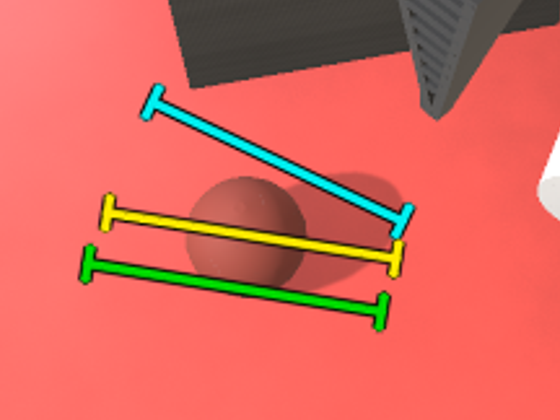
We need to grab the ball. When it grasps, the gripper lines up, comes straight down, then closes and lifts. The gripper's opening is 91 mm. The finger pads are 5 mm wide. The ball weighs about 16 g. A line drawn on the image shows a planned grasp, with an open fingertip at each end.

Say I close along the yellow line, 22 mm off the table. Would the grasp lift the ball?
Yes.
